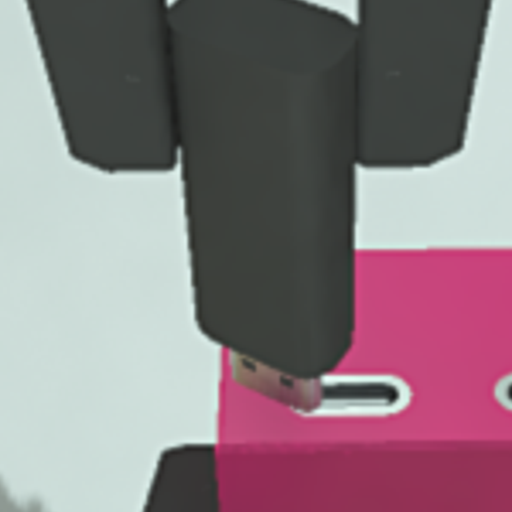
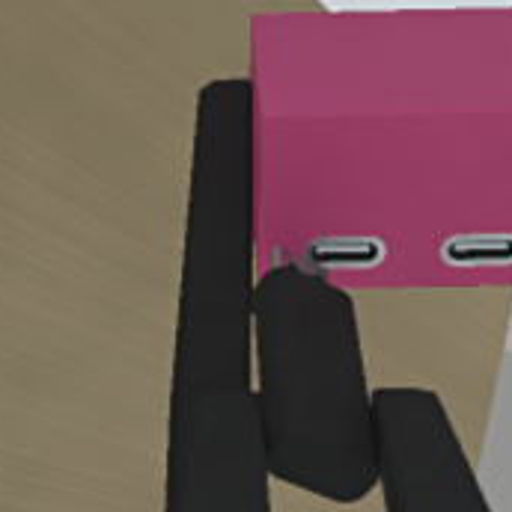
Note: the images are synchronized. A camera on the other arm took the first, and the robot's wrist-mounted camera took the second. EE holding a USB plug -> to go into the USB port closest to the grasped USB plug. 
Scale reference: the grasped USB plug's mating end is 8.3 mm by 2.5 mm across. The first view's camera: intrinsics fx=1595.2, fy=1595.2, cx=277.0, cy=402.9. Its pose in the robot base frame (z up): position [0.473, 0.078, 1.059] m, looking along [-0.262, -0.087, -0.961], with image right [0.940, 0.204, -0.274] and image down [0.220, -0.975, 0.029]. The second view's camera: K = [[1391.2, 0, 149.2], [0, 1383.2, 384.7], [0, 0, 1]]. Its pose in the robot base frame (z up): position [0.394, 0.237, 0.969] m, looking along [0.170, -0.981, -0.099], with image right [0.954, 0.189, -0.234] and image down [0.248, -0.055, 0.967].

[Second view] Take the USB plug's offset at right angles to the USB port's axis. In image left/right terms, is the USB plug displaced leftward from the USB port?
Yes
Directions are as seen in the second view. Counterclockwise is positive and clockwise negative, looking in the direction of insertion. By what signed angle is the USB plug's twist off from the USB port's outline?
-31°
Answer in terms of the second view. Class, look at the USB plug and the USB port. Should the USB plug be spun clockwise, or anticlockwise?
anticlockwise
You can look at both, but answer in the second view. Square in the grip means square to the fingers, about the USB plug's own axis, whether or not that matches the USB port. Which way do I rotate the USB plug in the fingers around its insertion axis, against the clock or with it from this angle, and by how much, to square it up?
Against the clock, 31°
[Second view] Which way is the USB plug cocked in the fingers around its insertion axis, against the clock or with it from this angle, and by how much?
With the clock, 31°
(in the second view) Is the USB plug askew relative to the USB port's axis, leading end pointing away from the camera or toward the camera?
toward
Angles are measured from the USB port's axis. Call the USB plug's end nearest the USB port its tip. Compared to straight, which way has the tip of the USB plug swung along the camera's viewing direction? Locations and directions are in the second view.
Toward the camera
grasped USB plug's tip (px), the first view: (276, 389)
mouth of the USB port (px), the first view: (347, 395)
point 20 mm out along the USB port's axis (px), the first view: (348, 203)
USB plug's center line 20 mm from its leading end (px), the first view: (269, 213)
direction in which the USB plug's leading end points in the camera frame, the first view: [0.03, 0.64, 0.77]
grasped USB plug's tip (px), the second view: (298, 262)
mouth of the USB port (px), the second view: (344, 252)
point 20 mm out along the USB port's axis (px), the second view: (361, 342)
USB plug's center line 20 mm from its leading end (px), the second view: (310, 366)
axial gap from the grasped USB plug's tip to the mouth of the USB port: 0.001 m
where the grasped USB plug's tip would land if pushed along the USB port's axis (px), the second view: (297, 257)
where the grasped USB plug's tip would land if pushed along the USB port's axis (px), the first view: (277, 400)
